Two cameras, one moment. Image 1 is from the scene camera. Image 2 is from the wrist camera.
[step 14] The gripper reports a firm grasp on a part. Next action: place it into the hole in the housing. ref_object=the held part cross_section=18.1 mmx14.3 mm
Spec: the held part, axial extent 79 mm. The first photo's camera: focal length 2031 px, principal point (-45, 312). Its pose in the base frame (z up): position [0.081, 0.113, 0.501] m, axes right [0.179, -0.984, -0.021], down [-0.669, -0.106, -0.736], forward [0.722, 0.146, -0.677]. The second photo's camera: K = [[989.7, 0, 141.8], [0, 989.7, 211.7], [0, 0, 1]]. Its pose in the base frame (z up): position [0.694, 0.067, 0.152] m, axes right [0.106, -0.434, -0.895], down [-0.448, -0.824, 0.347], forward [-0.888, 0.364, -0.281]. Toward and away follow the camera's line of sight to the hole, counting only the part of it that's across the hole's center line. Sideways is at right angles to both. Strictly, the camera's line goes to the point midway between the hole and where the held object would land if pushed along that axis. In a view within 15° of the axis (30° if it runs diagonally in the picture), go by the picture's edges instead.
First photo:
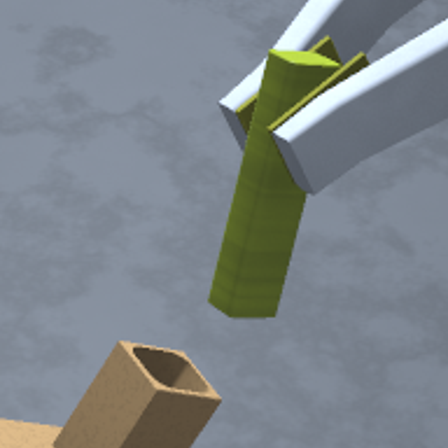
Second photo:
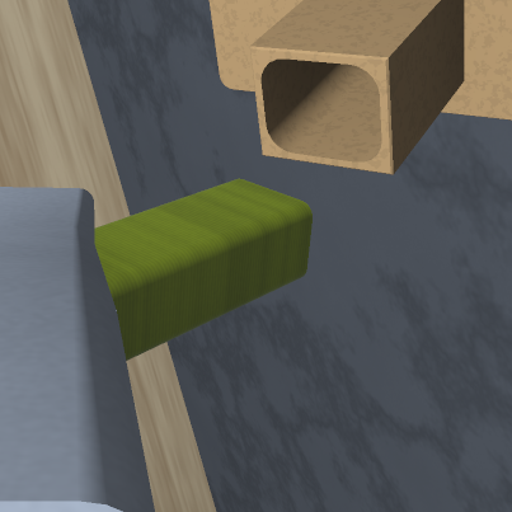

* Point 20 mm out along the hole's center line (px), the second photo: (273, 160)
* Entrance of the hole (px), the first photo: (171, 369)
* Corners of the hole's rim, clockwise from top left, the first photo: (126, 344), (182, 353), (215, 395), (159, 386)
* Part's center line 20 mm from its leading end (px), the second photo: (191, 259)
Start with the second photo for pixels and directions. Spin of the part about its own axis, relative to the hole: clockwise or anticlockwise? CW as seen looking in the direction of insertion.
Clockwise
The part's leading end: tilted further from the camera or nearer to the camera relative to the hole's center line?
Further
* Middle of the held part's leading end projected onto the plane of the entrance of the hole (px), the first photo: (190, 385)
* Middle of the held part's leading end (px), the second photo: (269, 227)
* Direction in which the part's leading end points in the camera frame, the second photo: [0.71, -0.25, 0.65]
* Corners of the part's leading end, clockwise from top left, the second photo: (232, 174), (315, 204), (306, 281), (227, 247)
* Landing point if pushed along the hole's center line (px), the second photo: (338, 146)
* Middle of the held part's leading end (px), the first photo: (241, 309)
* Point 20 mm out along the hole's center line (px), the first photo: (204, 319)
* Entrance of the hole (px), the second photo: (320, 110)
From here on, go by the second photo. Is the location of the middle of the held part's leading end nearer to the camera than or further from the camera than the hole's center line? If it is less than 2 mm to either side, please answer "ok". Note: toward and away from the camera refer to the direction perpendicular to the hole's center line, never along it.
Further
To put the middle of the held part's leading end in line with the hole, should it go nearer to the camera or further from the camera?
Nearer
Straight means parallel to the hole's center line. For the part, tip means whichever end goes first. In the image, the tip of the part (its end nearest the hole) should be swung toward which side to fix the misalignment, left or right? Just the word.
left
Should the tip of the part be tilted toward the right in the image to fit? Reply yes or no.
no
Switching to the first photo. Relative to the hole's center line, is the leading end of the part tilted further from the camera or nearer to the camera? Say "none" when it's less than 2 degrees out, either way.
none
